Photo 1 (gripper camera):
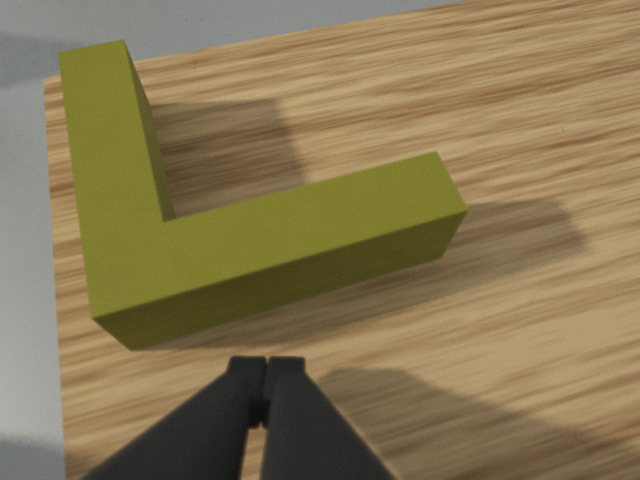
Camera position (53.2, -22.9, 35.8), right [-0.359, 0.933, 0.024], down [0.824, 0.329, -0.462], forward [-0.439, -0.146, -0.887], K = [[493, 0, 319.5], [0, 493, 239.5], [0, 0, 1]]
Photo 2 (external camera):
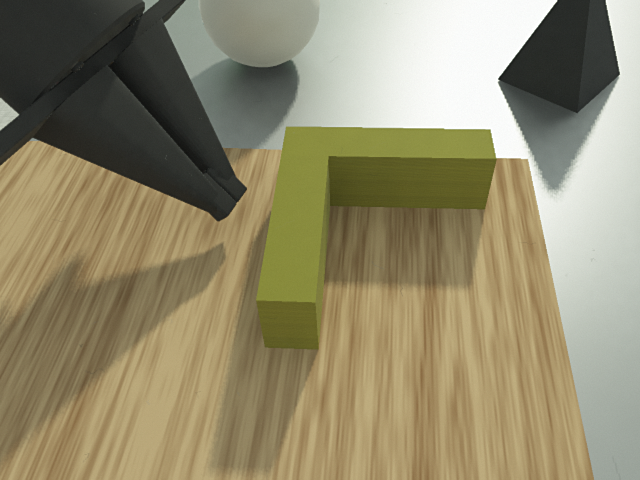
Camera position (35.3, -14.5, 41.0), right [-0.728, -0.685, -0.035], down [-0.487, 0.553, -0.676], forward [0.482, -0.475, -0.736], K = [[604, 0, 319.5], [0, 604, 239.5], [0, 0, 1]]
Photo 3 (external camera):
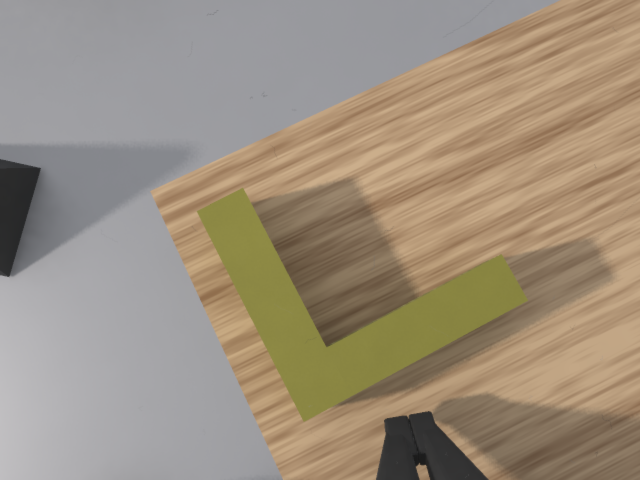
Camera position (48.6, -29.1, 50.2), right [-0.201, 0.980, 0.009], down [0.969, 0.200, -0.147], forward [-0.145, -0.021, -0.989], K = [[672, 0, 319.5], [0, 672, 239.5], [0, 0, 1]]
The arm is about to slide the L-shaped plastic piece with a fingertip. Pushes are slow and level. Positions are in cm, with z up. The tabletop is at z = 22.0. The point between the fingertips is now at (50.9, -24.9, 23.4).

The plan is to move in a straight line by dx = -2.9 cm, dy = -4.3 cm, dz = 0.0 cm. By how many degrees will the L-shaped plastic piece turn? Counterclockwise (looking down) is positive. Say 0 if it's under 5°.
-21

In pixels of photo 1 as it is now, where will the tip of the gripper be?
(171, 219)

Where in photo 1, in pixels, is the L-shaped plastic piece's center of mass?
(212, 211)

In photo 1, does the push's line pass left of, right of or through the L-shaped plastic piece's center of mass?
Left of it

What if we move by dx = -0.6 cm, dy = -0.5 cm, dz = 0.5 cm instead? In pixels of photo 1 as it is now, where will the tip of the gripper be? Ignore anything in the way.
(258, 335)
